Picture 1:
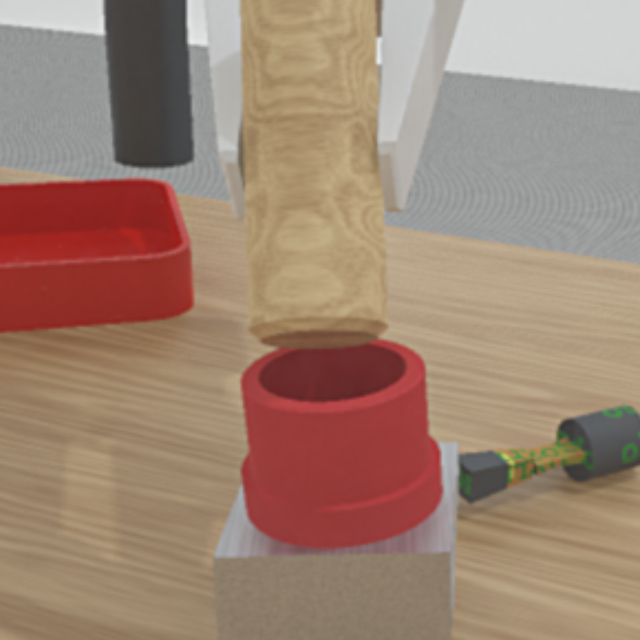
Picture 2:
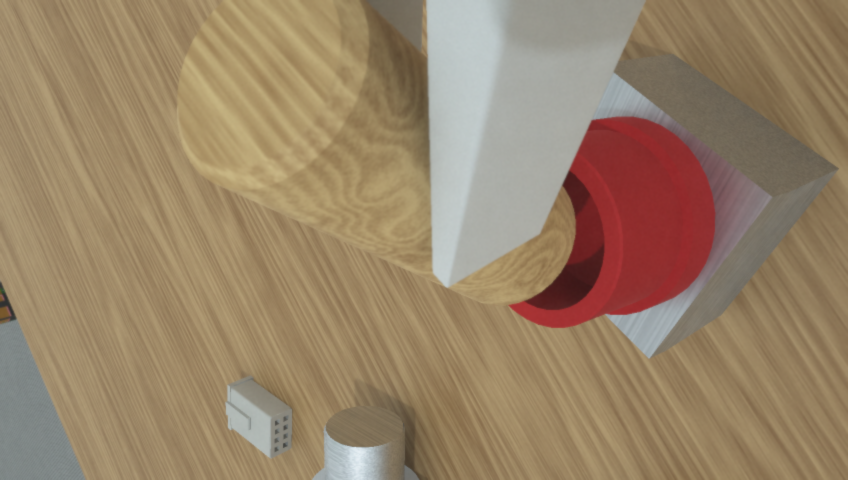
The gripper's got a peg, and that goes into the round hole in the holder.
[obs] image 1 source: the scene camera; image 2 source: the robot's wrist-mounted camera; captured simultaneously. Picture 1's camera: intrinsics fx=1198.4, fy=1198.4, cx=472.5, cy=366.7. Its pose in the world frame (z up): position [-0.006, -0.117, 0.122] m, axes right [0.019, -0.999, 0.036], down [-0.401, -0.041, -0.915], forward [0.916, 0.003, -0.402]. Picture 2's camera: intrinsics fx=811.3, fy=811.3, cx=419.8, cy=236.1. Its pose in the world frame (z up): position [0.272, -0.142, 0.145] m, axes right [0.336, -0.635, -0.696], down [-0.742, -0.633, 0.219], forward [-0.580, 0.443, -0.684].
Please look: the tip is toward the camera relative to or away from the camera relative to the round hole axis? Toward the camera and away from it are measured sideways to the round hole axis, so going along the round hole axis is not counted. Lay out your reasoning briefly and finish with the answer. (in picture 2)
Picture 2: tip at (508, 235), round hole at (540, 235)
Picture 1: tip at (319, 339), round hole at (333, 370)
Let g be the gap along the axis, d the offset away from picture 2's camera, and s the offset downward in picture 2
s ≈ -1.3 mm
In picture 2 it looks 5.3 mm out along the axis: 0.66 g + 0.75 d + 0.01 s = 5.3
In picture 1 it looks 5.8 mm out along the axis: 0.92 g - 0.27 d - 0.29 s = 5.8
Solving: g = 6.3 mm, d = 1.5 mm
So: away
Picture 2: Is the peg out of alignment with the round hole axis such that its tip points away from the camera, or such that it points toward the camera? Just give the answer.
away
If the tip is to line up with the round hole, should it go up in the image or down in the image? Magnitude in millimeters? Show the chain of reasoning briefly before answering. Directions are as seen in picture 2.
Tip at (508, 235), round hole at (540, 235)
Gap along the axis ≈ 6.4 mm
Pushed straight in, it lands at (532, 229)
Its miss has a component of 7.3 px up in the image
Scale that way ≈ 5.58 px/mm
Offset = 7.3 / 5.58 = 1.3 mm
So: down, 1.3 mm
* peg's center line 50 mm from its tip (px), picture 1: (310, 77)
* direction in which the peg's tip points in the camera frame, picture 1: [0.05, 0.99, -0.13]
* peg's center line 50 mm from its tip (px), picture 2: (352, 131)
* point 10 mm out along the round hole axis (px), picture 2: (502, 245)
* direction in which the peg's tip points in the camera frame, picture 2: [0.48, 0.25, 0.84]
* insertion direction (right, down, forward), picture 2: [0.74, -0.17, 0.65]
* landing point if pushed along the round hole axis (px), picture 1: (322, 371)
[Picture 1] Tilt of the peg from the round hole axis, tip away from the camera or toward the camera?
toward
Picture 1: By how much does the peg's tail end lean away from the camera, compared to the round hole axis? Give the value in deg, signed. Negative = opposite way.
31
